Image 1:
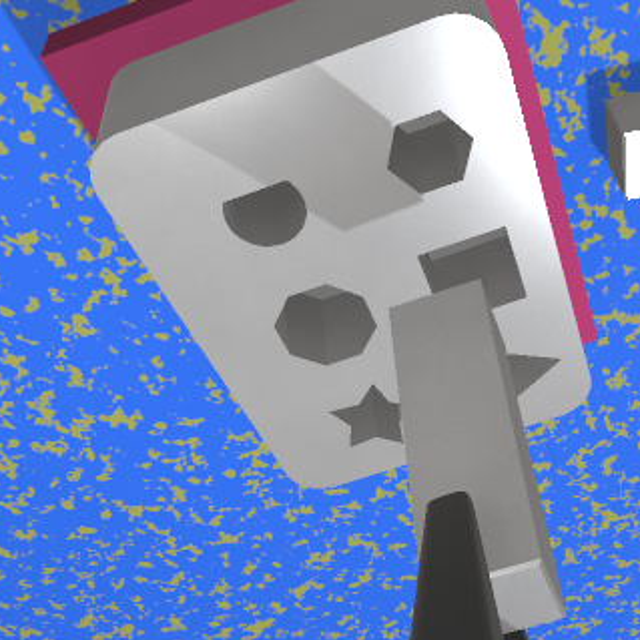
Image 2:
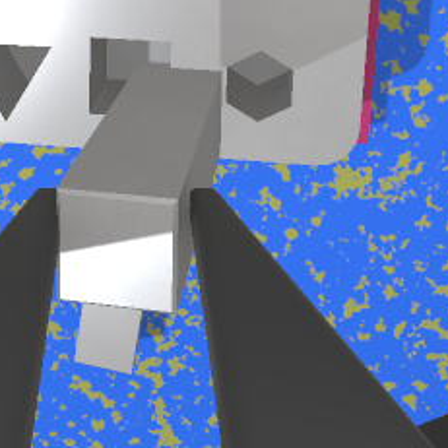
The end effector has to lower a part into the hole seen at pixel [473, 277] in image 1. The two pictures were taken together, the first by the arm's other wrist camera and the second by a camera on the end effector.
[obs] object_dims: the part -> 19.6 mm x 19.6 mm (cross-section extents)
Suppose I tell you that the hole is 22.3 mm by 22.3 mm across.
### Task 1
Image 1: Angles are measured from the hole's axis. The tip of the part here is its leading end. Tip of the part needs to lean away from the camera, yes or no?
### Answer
Yes
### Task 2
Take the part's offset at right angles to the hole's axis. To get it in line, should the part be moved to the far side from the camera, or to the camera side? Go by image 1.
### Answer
To the far side from the camera, 15.8 mm.
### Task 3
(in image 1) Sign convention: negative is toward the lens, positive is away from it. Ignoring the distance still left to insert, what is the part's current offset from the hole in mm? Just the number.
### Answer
-15.8
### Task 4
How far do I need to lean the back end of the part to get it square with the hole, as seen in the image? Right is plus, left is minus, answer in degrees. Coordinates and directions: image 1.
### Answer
1.6°
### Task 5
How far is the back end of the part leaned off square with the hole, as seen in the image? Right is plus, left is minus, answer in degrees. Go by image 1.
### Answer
-1.6°
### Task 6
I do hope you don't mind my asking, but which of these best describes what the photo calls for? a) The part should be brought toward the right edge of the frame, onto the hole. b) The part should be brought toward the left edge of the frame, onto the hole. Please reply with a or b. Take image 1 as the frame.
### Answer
a
